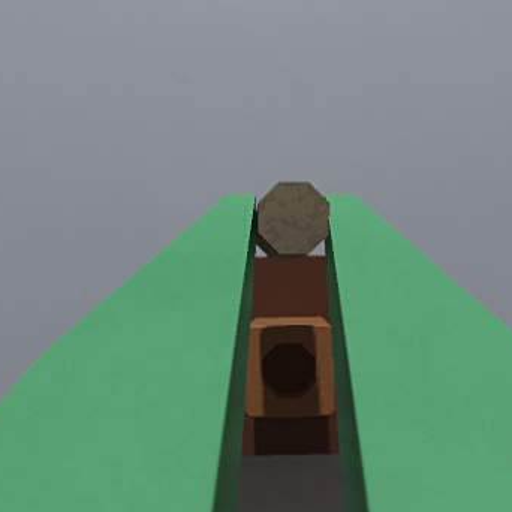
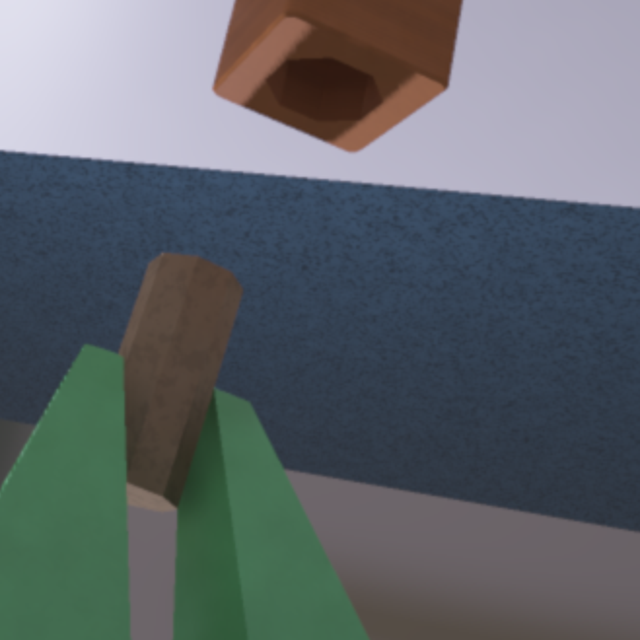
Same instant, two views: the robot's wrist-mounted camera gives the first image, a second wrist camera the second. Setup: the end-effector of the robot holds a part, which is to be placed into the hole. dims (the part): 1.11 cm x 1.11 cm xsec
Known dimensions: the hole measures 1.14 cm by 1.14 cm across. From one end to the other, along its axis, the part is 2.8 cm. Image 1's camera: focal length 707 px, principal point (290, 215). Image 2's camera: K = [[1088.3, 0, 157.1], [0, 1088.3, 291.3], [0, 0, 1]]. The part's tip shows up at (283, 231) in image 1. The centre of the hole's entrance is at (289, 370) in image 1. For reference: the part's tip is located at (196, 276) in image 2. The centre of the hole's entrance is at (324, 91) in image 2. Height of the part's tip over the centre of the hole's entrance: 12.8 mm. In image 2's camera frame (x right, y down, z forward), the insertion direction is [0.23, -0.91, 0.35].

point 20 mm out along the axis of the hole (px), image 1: (288, 384)
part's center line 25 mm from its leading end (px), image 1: (292, 219)
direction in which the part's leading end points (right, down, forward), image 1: [-0.07, 0.10, 0.99]
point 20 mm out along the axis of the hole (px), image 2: (286, 265)
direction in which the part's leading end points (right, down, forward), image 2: [0.30, -0.88, 0.37]
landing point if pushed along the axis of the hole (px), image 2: (218, 185)
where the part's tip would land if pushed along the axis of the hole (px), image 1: (284, 236)

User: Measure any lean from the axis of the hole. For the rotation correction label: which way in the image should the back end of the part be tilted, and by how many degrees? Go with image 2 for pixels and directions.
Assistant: Right, 4°

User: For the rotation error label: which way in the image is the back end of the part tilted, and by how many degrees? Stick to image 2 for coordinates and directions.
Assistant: Left, 4°

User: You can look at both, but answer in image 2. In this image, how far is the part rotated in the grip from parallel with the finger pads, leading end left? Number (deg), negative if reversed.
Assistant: -4

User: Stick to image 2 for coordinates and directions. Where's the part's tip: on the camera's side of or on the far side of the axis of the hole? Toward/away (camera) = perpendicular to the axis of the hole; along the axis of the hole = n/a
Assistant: far side

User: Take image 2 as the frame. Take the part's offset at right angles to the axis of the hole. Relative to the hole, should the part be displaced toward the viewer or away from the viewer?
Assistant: Toward the viewer
